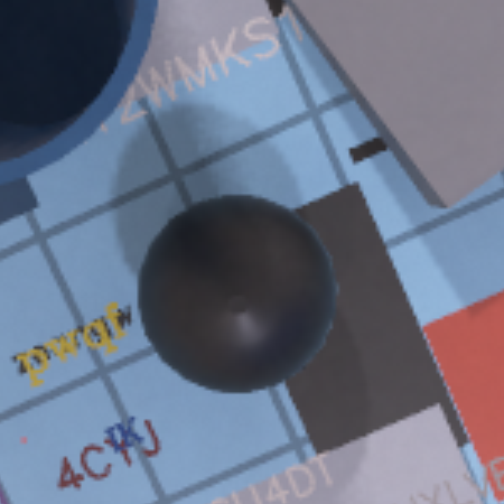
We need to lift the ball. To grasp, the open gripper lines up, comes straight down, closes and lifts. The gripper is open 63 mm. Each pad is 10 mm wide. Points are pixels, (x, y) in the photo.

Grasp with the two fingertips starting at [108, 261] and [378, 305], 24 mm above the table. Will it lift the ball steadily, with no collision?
Yes
